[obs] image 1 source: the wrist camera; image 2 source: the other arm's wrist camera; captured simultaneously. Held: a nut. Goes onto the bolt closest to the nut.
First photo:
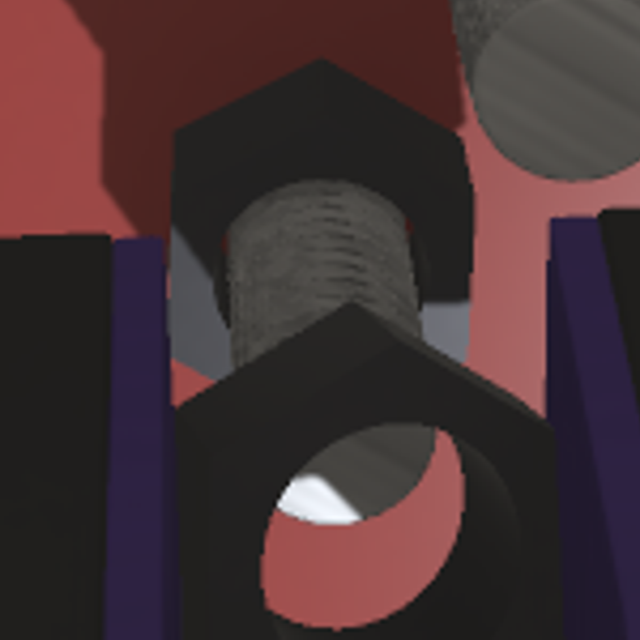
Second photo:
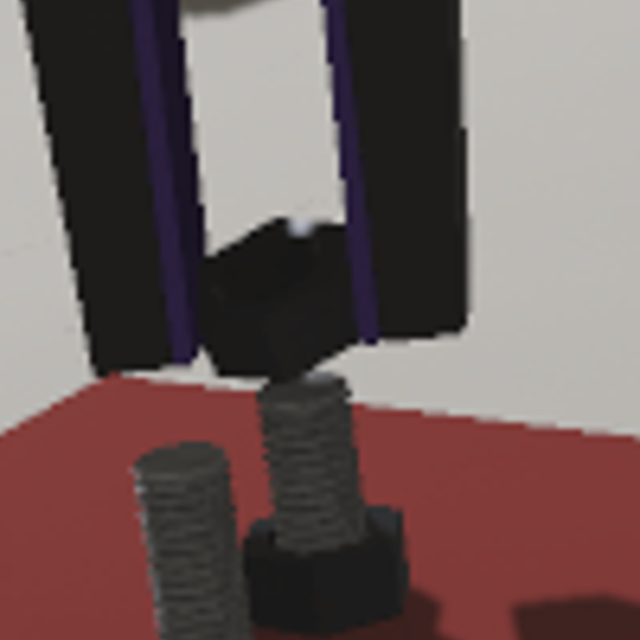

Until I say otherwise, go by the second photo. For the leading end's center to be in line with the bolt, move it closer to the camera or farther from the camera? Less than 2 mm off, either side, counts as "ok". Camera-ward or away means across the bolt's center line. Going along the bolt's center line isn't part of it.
ok

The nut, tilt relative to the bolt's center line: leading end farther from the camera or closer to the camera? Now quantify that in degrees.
14° farther

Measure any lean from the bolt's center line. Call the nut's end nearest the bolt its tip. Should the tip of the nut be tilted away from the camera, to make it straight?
No

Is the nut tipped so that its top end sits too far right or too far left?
left

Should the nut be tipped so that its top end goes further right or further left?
right
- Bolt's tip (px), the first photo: [335, 438]
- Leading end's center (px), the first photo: [342, 501]
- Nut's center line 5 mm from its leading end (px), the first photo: [392, 558]
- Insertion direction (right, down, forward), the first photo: [-0.03, -0.25, 0.97]
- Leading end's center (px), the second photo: [294, 334]
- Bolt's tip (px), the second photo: [302, 387]
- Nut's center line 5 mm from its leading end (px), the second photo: [267, 270]
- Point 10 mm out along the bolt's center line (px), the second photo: [282, 232]
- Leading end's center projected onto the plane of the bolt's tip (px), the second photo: [301, 387]
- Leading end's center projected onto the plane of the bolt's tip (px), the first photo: [336, 435]
